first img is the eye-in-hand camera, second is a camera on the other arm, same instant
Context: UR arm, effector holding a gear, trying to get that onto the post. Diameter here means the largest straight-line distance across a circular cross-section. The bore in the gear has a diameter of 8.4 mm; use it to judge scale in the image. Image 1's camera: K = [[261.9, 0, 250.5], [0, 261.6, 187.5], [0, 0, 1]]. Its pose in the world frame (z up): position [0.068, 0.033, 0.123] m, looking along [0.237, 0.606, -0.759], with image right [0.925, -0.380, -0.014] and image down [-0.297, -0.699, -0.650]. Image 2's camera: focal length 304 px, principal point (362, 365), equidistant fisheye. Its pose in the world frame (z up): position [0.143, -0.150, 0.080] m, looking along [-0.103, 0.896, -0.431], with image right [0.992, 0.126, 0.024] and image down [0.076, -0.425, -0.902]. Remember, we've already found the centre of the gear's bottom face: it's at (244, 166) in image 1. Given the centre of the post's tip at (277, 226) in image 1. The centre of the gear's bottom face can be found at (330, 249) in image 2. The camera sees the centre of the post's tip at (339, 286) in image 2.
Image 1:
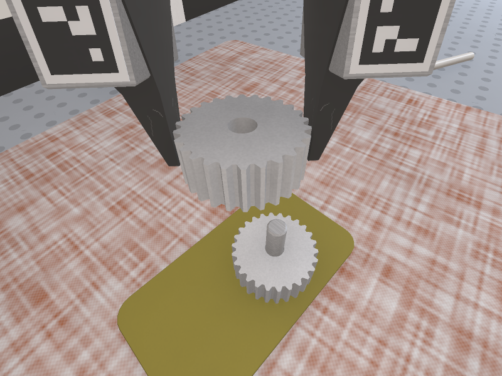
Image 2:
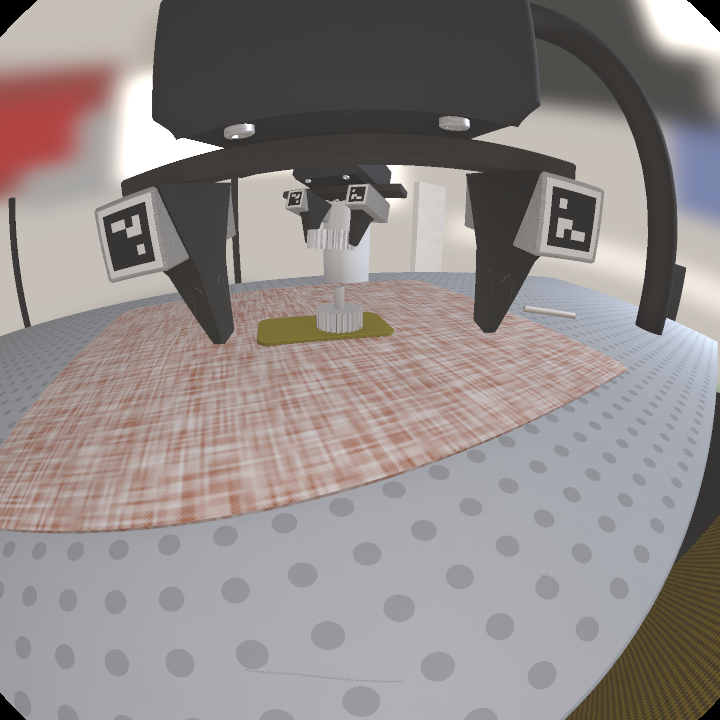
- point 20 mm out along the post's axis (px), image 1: (280, 194)
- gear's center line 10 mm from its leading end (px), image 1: (243, 139)
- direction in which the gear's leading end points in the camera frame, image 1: [0.01, 0.71, 0.71]
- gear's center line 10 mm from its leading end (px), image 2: (331, 236)
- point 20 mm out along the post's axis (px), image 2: (339, 261)
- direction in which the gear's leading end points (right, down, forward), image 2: [-0.06, 0.93, 0.37]
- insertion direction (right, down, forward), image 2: [-0.02, 0.90, 0.43]
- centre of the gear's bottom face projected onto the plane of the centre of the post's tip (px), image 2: (330, 284)
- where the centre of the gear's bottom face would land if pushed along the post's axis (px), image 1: (246, 217)

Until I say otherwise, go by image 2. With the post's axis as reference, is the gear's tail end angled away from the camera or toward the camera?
away

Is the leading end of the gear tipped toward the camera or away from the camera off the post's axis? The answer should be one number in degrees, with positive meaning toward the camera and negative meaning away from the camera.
4

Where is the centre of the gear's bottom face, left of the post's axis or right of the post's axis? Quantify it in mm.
left, 7.3 mm

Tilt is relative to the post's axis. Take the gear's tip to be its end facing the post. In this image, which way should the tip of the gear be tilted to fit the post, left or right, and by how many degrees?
Right, 3 degrees

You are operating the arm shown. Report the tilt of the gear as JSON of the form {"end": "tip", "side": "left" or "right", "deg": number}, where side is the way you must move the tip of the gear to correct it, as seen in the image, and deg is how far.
{"end": "tip", "side": "right", "deg": 3}

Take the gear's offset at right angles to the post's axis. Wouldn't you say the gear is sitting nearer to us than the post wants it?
No

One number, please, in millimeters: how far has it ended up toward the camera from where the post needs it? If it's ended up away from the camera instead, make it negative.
-10.4 mm

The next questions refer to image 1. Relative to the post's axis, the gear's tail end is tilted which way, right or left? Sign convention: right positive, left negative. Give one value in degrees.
0

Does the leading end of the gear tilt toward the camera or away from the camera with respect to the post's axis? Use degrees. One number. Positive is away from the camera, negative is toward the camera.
-5

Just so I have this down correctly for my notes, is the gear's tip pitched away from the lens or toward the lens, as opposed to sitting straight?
Toward

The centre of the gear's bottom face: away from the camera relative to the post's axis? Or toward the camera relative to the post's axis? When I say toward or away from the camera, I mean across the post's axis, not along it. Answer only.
away

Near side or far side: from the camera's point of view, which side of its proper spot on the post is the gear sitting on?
Far side
